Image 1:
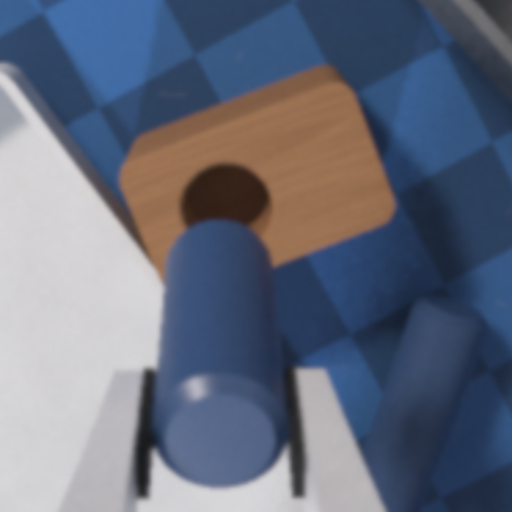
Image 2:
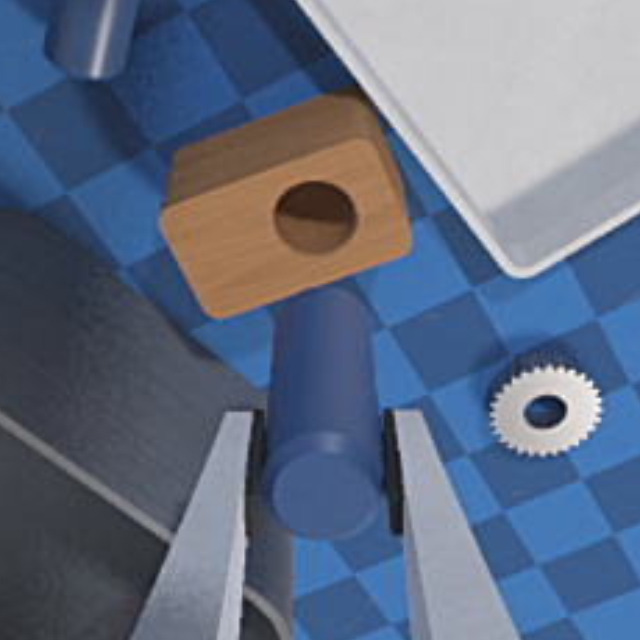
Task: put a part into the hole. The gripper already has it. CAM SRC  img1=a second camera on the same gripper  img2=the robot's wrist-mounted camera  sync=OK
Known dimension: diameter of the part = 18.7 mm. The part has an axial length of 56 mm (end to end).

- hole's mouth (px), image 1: [227, 208]
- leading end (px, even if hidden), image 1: [218, 264]
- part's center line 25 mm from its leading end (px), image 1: [219, 331]
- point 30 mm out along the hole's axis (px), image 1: [225, 245]
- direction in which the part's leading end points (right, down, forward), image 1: [-0.01, -0.32, 0.95]
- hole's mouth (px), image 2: [314, 219]
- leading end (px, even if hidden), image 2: [322, 326]
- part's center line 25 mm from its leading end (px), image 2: [323, 389]
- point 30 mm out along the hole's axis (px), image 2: [316, 290]
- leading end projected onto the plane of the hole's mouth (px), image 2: [318, 219]
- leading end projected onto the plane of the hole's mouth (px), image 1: [222, 208]

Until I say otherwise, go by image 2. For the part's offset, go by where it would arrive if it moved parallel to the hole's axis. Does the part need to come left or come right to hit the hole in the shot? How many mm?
Left, 1.0 mm

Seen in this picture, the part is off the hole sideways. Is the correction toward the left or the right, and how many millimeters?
Toward the left, 1.0 mm

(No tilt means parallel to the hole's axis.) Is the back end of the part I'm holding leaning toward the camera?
Yes.

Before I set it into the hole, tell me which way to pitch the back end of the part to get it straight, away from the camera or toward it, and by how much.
Away from the camera by 9°

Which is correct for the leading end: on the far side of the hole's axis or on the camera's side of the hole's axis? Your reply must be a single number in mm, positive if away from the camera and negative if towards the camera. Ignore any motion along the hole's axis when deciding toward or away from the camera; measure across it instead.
0.1

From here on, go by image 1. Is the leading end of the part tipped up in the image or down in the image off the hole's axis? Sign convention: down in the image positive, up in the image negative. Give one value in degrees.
-9

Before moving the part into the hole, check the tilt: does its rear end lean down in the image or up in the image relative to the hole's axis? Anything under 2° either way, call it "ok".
down

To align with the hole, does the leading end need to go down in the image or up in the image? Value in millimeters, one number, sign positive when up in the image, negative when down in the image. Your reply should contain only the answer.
0.0
